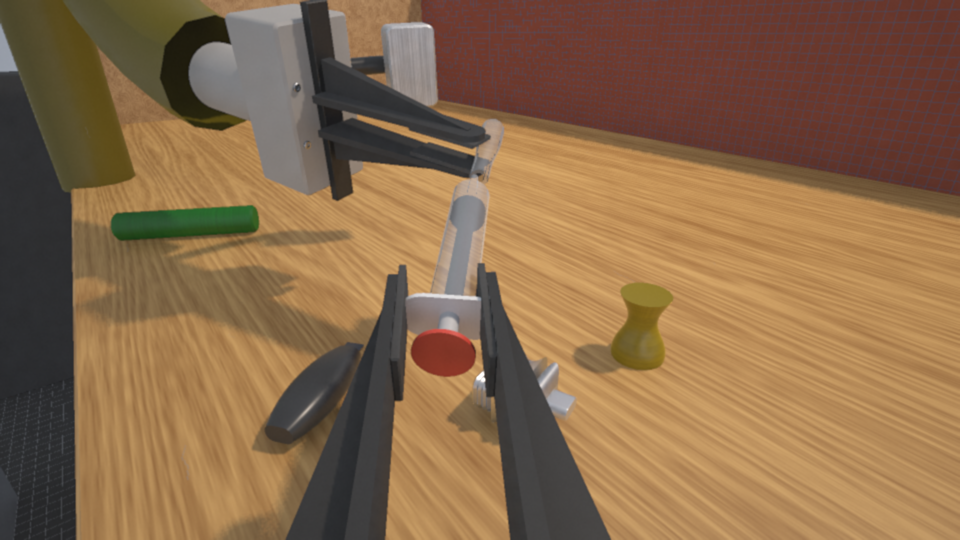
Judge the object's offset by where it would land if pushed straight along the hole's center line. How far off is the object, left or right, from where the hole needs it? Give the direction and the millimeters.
2.0 mm left
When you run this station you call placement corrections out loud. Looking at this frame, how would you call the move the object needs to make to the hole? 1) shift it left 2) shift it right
2
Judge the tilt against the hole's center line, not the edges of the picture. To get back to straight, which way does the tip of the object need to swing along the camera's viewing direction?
Away from the camera
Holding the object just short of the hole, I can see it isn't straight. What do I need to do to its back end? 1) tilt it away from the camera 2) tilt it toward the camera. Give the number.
2
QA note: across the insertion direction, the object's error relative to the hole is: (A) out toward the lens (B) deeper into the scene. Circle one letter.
A
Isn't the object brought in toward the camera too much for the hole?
Yes
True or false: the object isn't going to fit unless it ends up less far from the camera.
False
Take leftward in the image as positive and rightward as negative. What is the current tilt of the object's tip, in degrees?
3°
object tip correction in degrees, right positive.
3
